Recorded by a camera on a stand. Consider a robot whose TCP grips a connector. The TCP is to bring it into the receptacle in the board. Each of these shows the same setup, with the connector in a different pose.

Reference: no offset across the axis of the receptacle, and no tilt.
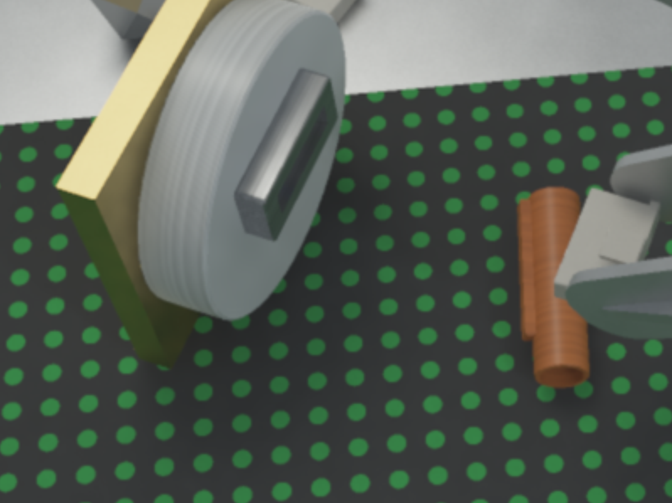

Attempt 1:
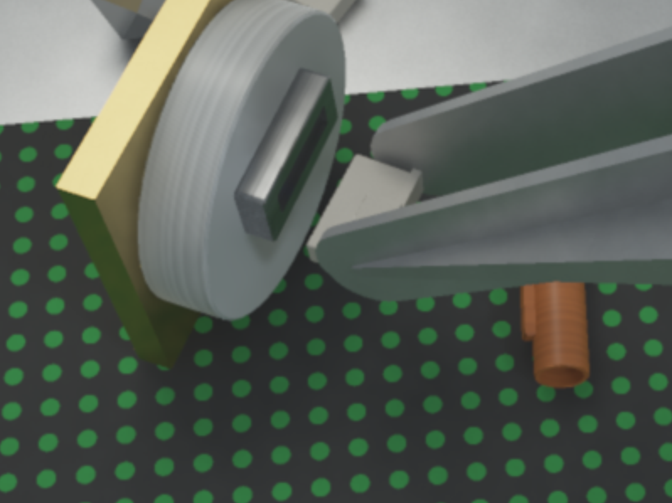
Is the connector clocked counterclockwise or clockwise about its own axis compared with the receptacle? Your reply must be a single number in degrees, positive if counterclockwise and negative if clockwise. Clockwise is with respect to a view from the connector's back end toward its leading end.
0
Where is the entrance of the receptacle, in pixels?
(303, 158)
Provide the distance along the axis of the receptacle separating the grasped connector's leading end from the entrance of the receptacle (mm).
11

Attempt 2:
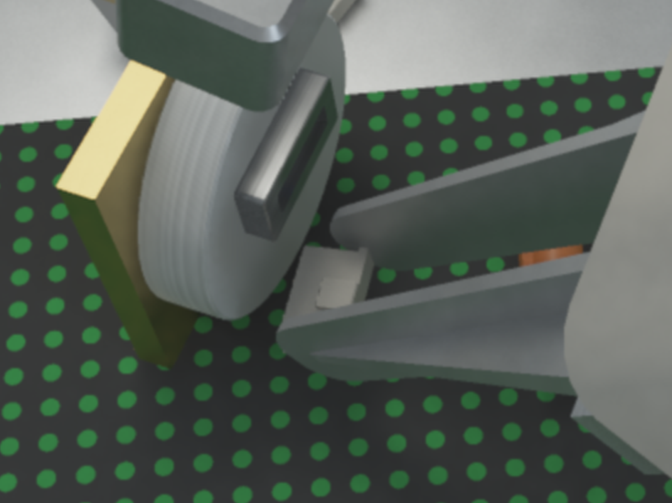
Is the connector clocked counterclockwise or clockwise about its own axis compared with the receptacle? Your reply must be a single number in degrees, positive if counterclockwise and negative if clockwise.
0
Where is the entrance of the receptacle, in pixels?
(303, 158)
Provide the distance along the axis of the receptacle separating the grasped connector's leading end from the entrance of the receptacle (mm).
2

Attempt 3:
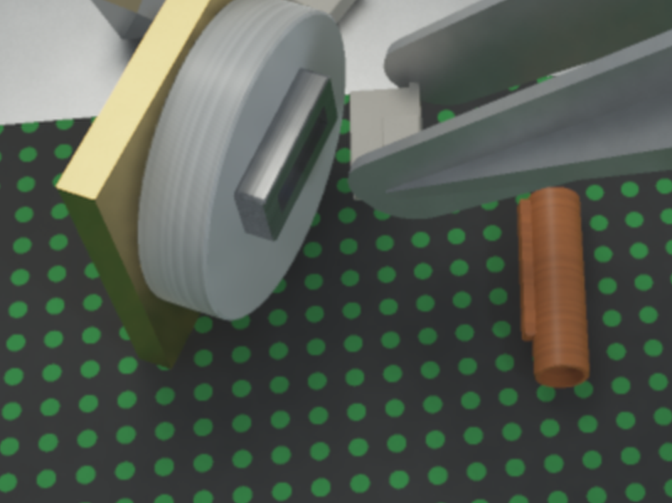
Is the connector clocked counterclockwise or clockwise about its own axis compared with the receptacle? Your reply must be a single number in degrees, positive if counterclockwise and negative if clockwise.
0
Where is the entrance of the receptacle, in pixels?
(303, 158)
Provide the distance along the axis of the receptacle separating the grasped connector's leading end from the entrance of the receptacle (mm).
9

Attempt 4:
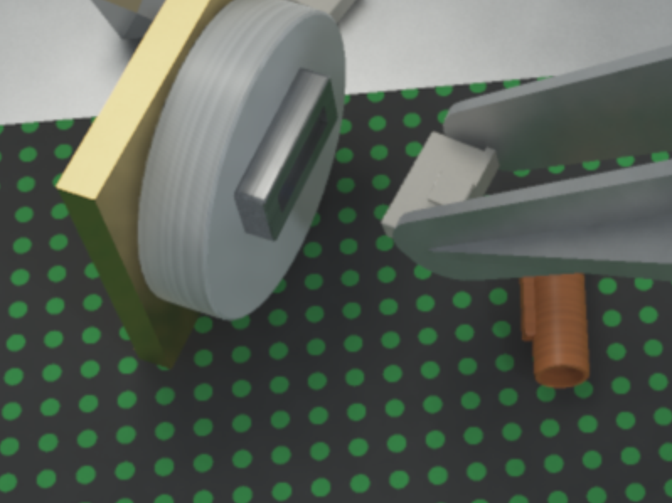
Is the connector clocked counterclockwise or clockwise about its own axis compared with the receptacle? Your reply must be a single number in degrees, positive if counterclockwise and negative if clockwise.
5
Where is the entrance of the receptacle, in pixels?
(303, 158)
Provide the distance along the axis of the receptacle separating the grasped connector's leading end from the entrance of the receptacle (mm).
22

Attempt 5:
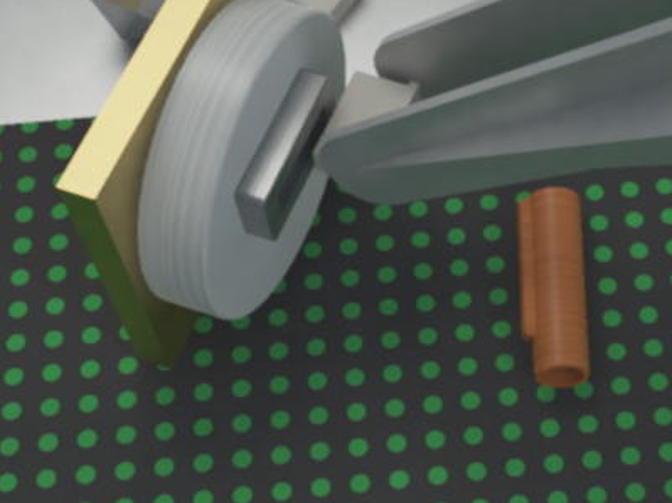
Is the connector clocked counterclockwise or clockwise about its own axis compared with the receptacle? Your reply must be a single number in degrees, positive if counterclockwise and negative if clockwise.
-3
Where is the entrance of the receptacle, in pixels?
(303, 158)
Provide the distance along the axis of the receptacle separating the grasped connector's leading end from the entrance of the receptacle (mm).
1
